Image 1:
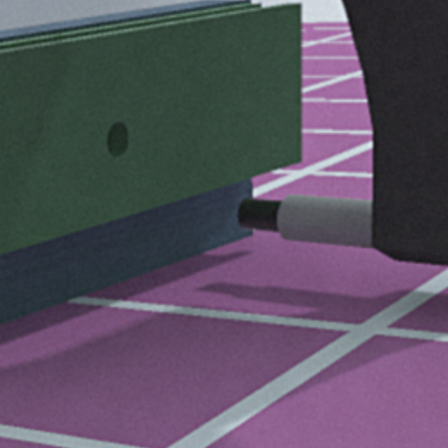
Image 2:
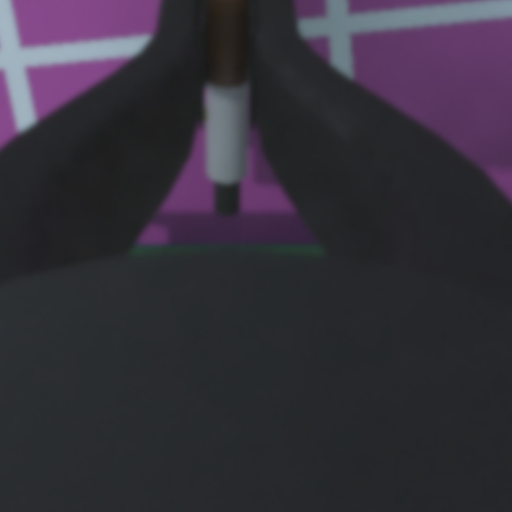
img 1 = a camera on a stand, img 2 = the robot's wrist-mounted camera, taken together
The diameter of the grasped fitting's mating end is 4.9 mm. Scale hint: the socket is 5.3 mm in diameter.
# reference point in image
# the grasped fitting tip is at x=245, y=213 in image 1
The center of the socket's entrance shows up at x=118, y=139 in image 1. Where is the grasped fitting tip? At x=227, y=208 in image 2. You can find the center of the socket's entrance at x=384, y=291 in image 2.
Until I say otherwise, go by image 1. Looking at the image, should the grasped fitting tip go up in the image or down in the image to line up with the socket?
Up

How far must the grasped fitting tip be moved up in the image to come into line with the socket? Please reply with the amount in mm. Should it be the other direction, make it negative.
9.6

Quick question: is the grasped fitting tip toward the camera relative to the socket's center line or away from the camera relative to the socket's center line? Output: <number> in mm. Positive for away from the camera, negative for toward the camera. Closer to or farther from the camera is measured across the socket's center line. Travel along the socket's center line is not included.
27.9

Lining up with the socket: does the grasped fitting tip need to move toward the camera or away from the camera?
Toward

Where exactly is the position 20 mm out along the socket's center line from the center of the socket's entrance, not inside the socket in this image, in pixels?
x=240, y=146

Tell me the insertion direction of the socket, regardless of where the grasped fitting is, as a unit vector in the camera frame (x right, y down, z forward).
[-0.72, -0.13, 0.69]

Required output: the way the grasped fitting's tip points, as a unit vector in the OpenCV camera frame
[-0.72, -0.13, 0.69]

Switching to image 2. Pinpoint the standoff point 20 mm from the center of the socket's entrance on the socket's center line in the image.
x=391, y=186

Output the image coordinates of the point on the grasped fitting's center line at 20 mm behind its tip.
x=227, y=107

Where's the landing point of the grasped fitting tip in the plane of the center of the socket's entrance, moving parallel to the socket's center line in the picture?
x=227, y=233

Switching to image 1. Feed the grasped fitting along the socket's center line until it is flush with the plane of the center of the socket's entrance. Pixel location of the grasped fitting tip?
x=216, y=211
